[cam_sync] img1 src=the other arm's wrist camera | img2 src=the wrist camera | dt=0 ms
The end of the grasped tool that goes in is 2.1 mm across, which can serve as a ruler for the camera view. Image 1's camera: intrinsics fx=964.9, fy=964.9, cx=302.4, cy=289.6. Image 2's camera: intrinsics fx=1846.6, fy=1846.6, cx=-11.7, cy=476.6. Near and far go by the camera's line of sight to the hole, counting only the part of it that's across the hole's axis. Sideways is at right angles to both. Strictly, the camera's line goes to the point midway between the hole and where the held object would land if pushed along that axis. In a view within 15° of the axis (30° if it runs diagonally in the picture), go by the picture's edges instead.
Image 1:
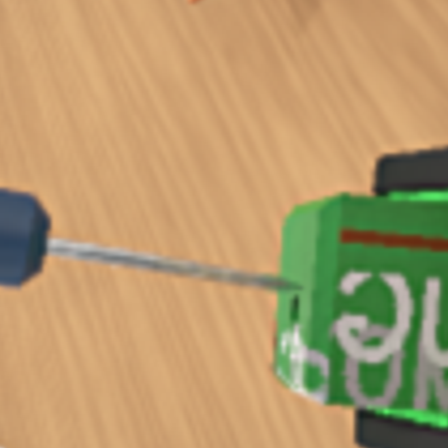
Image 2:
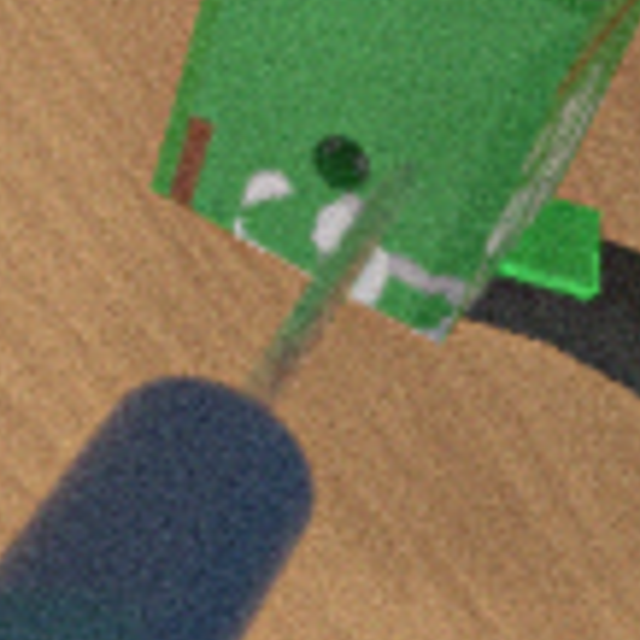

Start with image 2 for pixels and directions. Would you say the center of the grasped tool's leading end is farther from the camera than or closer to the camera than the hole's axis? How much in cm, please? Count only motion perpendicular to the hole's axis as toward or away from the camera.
Closer, 0.37 cm

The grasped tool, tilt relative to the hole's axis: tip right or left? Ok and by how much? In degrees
Left, 3.6°

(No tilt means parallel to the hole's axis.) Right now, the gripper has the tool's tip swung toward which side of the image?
Left

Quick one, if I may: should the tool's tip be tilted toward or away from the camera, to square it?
Toward

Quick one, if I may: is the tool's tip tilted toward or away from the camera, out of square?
Away

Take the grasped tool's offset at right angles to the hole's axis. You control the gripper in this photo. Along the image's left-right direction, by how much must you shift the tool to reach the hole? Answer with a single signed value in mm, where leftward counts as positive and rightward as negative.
+3.0 mm

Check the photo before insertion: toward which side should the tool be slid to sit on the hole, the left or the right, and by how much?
The left, 3.0 mm
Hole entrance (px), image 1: (294, 310)
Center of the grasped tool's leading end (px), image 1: (303, 288)
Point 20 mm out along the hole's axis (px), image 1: (126, 298)
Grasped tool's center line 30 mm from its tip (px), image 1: (40, 243)
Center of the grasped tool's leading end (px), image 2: (414, 160)
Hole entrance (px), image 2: (341, 164)
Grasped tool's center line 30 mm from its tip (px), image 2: (218, 454)
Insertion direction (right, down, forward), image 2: [0.55, -0.58, 0.61]
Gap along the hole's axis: 0.02 cm
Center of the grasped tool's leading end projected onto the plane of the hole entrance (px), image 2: (415, 158)
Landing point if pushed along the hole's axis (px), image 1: (304, 288)

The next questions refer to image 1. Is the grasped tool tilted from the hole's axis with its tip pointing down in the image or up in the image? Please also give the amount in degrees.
Down, 4.7°

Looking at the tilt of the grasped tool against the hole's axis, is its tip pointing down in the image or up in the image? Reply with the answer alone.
Down
